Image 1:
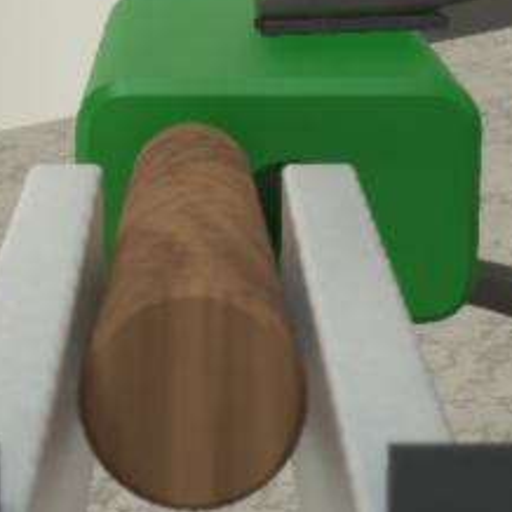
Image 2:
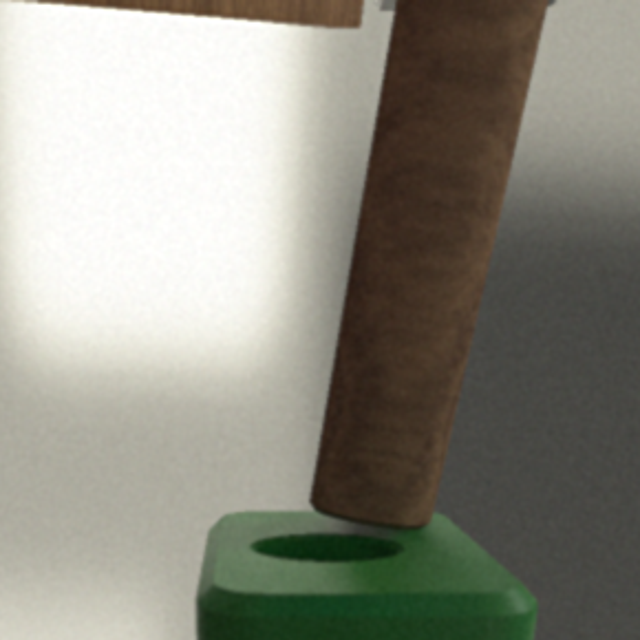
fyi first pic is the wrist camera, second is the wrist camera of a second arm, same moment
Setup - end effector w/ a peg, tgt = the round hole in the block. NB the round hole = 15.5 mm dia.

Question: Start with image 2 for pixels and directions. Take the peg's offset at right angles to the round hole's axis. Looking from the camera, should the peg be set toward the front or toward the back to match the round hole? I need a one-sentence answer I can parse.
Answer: It should be set toward the front.

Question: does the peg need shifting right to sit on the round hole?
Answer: no

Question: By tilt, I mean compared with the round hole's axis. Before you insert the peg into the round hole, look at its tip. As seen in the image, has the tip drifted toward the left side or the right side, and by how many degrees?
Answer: The left side, 8 degrees
